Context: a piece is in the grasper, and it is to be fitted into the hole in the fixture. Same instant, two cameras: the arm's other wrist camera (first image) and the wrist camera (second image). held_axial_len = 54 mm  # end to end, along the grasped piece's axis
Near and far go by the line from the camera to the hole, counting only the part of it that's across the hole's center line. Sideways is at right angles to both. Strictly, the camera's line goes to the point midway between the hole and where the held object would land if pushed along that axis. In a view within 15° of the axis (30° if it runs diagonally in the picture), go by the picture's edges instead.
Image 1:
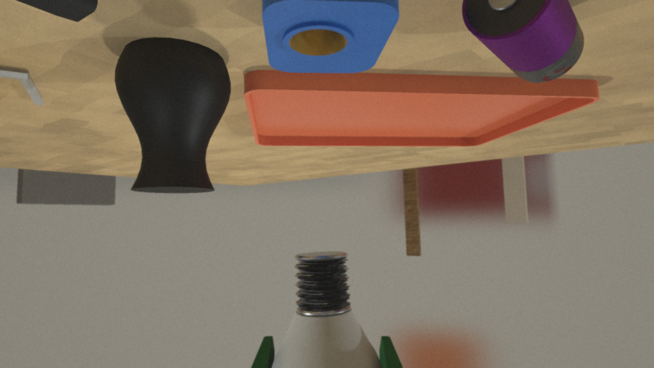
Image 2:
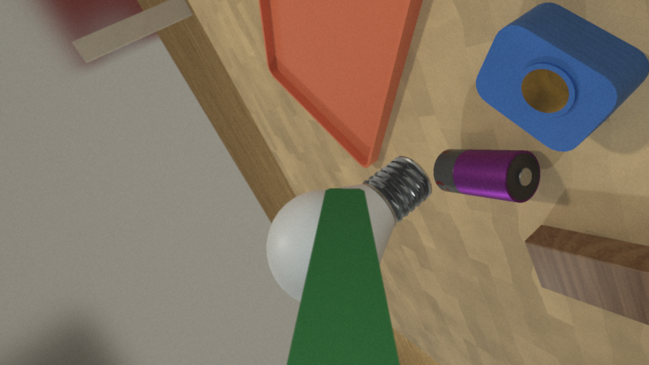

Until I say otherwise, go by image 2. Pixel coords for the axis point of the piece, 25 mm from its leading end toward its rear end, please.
[355, 221]
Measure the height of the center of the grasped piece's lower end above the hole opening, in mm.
65.2
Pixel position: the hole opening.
[544, 91]
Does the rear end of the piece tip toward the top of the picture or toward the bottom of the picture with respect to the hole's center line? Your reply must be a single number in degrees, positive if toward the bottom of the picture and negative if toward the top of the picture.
1
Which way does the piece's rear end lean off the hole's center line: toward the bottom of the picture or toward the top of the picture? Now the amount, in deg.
1 degree down
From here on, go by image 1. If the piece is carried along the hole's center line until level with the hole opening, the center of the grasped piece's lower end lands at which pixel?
[316, 50]
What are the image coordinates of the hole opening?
[318, 43]
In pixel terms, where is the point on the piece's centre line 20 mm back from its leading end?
[324, 320]
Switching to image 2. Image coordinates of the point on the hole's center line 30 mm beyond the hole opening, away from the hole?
[493, 131]
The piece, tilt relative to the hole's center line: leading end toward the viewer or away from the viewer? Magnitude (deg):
1 degree toward
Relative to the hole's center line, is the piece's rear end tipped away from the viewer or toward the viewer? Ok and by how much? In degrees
1 degree away
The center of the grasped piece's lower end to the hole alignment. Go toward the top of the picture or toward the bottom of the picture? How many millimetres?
4.6 mm down
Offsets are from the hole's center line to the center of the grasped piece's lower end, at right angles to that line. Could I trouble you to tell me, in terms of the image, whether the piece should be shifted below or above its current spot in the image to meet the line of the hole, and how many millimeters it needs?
Below, 4.6 mm
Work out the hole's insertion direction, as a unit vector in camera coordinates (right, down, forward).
[0.78, -0.54, 0.32]
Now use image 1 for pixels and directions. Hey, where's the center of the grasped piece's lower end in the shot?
[321, 253]
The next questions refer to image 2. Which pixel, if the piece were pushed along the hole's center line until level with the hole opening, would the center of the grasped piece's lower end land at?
[533, 84]
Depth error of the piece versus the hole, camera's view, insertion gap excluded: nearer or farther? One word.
farther
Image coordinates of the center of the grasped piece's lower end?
[413, 176]
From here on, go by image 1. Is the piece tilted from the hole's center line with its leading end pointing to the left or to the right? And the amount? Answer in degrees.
1 degree left
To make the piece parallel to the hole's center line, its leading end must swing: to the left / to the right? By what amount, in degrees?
1 degree right
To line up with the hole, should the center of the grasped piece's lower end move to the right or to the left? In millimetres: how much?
0.5 mm right
